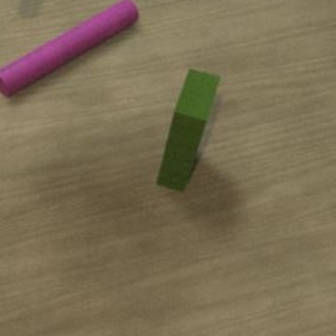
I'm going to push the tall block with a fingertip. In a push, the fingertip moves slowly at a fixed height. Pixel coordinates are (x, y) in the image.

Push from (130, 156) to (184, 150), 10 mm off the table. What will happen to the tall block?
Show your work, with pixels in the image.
In the image, it goes mostly right.
The center of mass is at (186, 134). Projected to the push's height, it's at (178, 161).
The push's line passes above the center of mass.
Pushing right, above the center of mass, turns it clockwise.
Answer: It slides, and turns clockwise by about 45° (seen from above).
